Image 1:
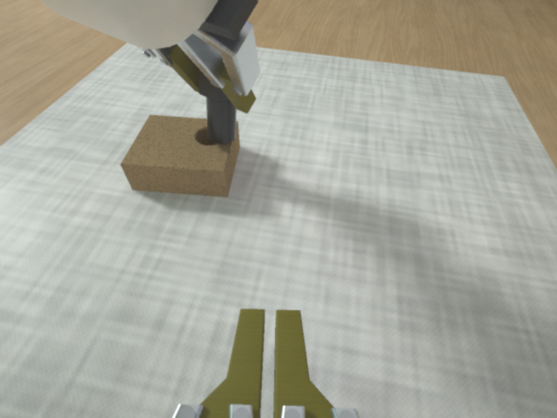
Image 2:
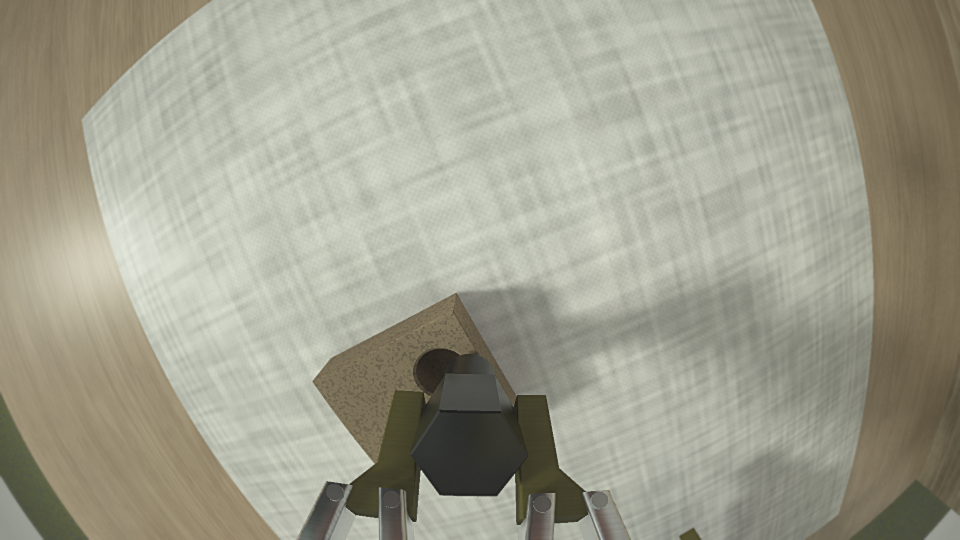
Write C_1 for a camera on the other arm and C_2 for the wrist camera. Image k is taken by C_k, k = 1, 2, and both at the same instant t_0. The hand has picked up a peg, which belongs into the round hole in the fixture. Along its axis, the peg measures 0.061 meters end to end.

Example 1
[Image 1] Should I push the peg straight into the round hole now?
Not yet. Swing the peg's back end 6° left and 5° closer to the camera, pivoting on its tip. Shift the peg 7.5 mm left and 7.6 mm farther from the camera. Then slide it straight in.
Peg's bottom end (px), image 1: [221, 138]
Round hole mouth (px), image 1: [210, 135]
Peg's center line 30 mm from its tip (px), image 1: [221, 97]
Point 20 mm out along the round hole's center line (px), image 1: [206, 111]
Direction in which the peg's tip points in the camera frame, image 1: [-0.12, 0.72, 0.68]
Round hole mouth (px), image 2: [442, 373]
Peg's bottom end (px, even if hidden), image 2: [469, 376]
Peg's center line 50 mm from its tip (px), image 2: [469, 437]
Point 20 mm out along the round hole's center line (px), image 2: [437, 399]
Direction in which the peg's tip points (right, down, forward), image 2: [-0.02, -0.06, 1.00]
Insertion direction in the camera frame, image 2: [-0.01, -0.21, 0.98]
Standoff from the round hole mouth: 2.1 mm
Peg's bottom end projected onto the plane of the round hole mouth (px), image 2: [469, 374]
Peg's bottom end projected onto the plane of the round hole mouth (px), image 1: [222, 140]

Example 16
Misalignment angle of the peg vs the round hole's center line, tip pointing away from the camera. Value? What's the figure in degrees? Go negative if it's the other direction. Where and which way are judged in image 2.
8

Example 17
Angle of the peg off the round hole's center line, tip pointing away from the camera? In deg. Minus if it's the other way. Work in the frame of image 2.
8
